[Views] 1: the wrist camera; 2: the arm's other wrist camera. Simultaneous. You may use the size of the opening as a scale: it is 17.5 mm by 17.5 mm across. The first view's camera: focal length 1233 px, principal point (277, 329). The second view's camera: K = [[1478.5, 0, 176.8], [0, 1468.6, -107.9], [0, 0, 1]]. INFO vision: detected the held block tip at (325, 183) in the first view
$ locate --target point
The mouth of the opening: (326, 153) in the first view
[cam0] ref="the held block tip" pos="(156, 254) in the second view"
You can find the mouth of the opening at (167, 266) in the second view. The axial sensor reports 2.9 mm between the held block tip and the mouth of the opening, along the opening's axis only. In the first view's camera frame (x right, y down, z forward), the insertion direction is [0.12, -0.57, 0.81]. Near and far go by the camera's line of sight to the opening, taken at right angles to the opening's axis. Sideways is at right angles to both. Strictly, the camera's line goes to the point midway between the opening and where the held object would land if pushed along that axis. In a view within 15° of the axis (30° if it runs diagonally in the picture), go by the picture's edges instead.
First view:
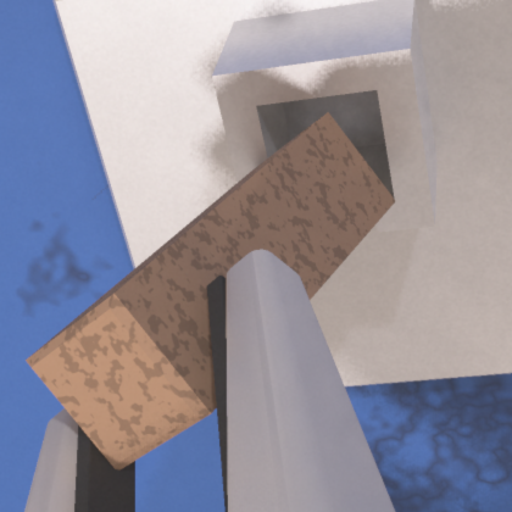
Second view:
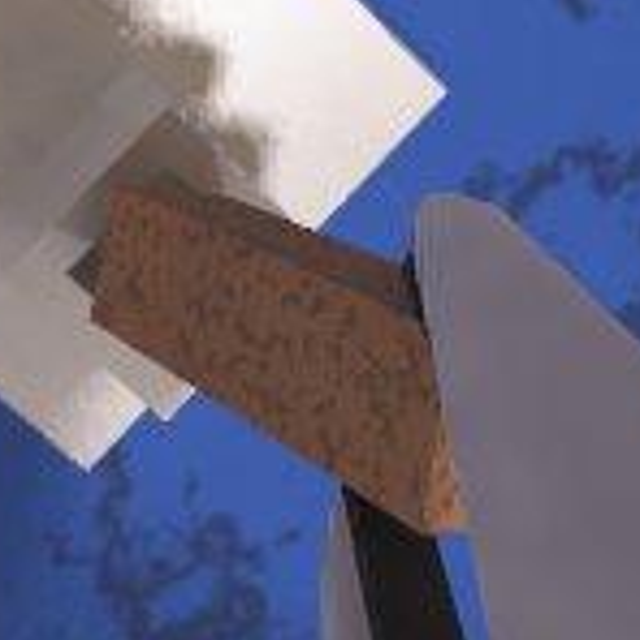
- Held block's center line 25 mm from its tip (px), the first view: (255, 251)
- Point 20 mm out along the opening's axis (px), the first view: (313, 221)
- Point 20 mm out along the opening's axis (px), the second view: (207, 333)
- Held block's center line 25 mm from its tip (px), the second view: (271, 313)
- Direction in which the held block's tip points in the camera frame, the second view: [-0.49, -0.03, 0.87]
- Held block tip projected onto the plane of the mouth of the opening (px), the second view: (151, 245)
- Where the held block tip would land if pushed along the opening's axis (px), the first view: (326, 173)
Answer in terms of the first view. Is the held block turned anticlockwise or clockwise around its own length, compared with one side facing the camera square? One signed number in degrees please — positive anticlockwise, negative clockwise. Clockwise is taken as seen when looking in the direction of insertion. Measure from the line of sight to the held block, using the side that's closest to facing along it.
-7.2
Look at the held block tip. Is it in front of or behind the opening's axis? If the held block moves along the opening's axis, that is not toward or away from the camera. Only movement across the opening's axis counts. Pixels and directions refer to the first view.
Behind
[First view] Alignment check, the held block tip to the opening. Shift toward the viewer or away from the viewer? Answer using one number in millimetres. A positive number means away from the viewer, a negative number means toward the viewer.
-3.3
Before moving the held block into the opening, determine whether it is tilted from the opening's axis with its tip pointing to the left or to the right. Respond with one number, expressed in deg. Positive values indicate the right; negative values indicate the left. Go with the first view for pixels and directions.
16.9
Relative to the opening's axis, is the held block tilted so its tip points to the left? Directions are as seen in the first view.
No
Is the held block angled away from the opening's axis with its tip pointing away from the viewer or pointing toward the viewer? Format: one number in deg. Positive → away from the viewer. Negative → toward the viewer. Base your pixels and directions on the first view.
3.2
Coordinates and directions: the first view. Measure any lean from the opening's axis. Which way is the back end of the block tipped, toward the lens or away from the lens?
Toward the lens
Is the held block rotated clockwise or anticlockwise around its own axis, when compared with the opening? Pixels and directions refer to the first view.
Anticlockwise
